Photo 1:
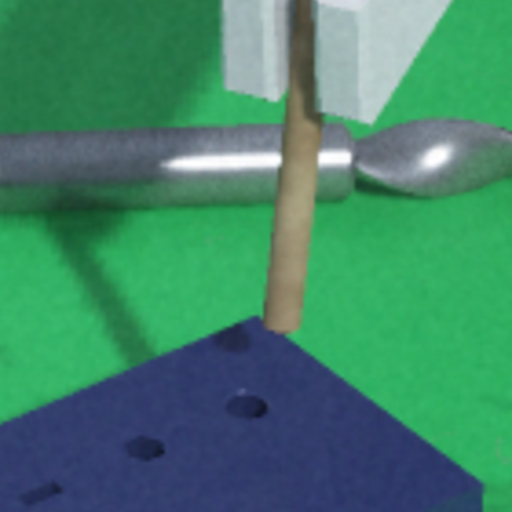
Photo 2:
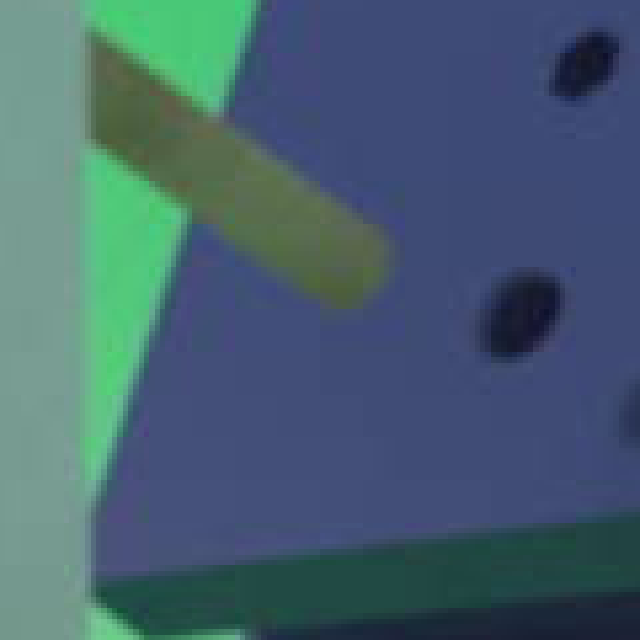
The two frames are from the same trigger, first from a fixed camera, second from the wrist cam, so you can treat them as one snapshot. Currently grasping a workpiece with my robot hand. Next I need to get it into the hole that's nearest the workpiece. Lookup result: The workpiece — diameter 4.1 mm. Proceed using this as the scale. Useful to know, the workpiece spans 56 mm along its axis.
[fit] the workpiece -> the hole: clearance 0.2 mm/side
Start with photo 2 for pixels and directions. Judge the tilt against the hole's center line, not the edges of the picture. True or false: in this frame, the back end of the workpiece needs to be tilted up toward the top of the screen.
True
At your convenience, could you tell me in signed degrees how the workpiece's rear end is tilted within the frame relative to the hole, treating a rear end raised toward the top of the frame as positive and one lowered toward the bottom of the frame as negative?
-3°
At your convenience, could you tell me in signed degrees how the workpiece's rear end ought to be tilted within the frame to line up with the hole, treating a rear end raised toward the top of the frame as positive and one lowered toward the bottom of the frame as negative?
+3°
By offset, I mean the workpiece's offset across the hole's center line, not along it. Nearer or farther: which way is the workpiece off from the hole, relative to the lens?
Nearer
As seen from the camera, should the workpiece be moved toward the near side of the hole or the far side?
far
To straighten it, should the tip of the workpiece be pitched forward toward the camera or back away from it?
The tip should be pitched forward toward the camera.
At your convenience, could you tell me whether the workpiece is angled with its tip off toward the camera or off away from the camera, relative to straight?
Away
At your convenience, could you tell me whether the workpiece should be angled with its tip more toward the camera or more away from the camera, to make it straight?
Toward
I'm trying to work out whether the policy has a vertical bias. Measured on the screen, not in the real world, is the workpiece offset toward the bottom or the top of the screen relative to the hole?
Bottom
